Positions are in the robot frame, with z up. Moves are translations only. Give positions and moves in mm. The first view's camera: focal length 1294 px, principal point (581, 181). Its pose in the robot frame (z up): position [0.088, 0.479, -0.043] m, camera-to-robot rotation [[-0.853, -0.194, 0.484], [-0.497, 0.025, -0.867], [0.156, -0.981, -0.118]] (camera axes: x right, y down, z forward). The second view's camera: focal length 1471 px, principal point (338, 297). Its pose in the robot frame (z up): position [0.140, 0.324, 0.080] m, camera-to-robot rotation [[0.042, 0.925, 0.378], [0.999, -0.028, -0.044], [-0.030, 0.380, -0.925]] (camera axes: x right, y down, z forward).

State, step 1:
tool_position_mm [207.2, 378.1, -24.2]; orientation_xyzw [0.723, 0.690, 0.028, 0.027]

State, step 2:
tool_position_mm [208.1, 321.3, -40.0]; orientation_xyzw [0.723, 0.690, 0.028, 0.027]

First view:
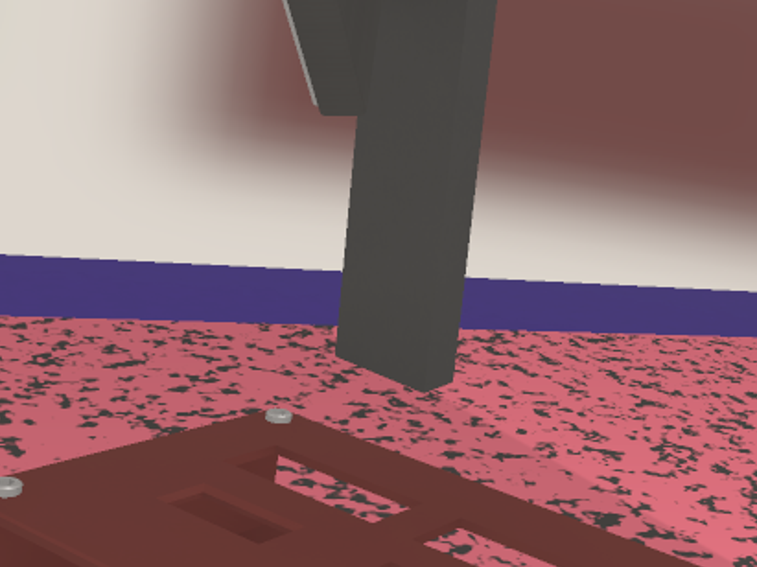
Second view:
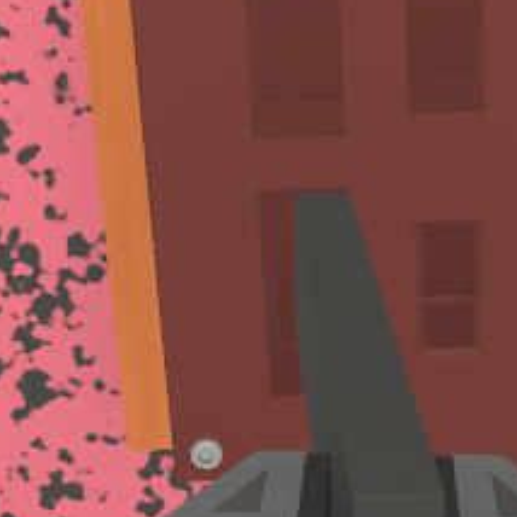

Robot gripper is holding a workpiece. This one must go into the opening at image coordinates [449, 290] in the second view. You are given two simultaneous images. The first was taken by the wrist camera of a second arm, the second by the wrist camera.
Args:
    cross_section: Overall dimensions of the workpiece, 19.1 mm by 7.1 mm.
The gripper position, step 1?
[207.2, 378.1, -24.2]
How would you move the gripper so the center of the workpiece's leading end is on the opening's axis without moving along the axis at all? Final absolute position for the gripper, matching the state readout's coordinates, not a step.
[222.5, 338.9, -40.0]
